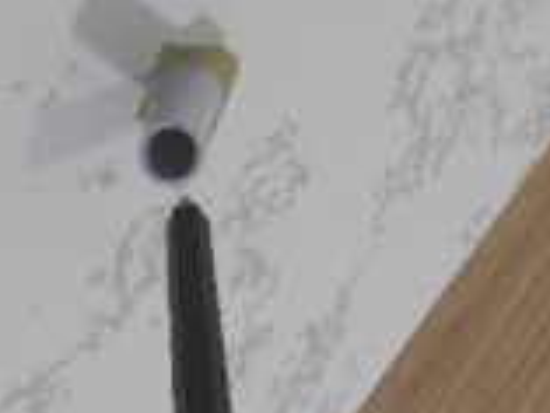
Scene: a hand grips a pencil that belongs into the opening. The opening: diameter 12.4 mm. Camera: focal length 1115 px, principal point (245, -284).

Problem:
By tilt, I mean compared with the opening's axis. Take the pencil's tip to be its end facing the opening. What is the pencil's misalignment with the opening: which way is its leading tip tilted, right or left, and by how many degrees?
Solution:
Left, 7.6 degrees
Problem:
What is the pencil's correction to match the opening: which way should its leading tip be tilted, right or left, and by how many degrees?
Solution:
Right, 7.6 degrees
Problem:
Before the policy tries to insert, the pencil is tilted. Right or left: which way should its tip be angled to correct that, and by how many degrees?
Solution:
Right, 7.6 degrees
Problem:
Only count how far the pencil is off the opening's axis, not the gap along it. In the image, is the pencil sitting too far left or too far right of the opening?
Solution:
Right
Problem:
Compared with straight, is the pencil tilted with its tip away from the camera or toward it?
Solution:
It's tilted with its tip toward the camera.
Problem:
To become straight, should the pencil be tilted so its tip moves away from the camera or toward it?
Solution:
It should be tilted so its tip moves away from the camera.
